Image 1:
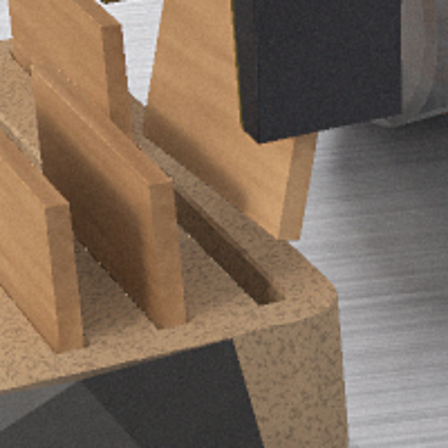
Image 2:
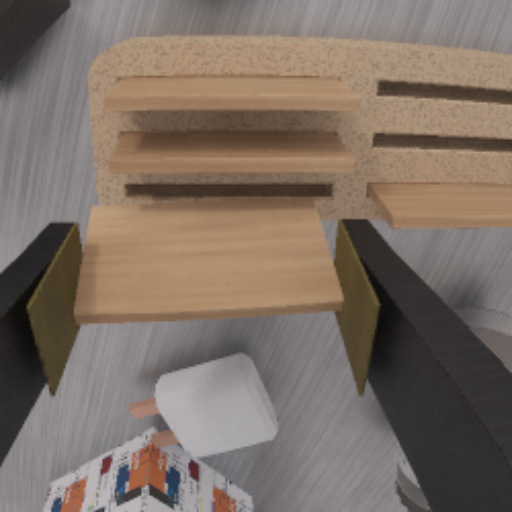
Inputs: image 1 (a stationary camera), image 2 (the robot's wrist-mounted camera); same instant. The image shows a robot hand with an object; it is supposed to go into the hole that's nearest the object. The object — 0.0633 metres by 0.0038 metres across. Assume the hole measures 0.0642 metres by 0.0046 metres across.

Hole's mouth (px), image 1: (206, 233)
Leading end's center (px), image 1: (216, 185)
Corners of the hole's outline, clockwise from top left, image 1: (133, 175), (158, 169), (288, 297), (260, 304)
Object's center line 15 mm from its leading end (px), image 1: (231, 96)
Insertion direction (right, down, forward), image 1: [0.02, 0.95, 0.33]
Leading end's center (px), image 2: (202, 205)
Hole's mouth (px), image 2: (229, 190)
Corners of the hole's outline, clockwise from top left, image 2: (124, 184), (333, 183), (331, 197), (125, 198)
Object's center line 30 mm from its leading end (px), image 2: (207, 283)
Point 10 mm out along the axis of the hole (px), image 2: (230, 203)
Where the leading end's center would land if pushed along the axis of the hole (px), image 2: (203, 190)
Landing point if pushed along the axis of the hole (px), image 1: (222, 249)
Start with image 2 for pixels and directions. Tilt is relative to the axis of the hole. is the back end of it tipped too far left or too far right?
right
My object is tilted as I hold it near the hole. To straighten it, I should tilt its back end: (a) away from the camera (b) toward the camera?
b
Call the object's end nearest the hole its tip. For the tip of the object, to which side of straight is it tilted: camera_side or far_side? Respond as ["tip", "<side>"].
["tip", "camera_side"]
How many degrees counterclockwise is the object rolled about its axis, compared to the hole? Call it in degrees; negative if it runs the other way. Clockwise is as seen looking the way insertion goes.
0.8
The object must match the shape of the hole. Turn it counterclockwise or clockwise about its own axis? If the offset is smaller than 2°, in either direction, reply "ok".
ok
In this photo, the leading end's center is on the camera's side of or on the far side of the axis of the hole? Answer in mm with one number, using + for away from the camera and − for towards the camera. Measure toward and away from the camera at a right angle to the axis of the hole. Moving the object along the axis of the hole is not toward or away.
0
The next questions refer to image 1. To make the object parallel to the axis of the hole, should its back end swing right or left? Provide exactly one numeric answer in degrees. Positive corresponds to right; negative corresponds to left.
-14.1
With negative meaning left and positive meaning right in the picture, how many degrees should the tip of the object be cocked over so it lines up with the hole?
14.1°
